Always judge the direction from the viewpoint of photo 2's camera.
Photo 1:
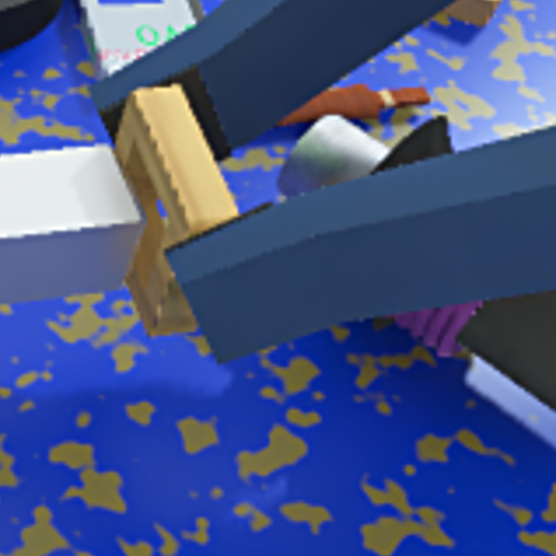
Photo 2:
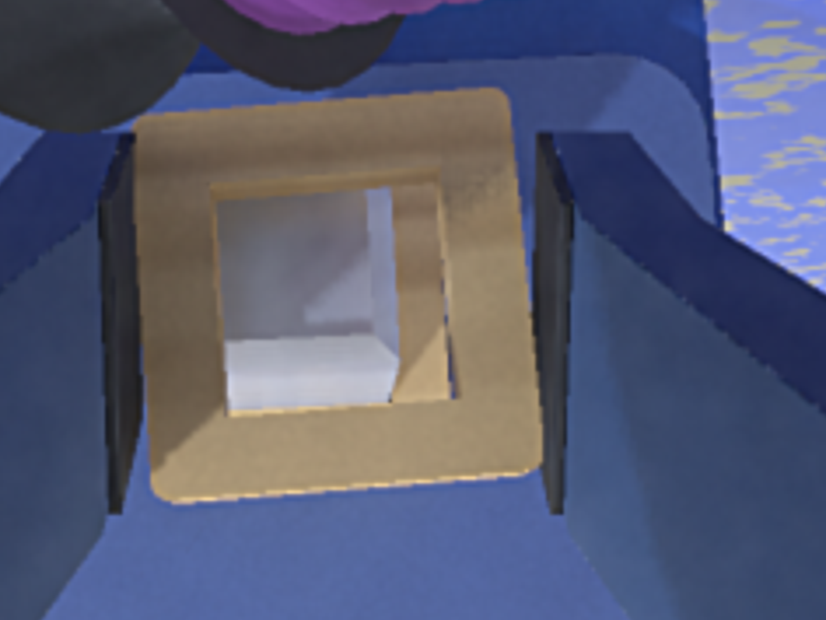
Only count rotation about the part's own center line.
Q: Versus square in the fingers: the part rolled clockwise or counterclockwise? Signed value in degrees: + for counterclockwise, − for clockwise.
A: +5
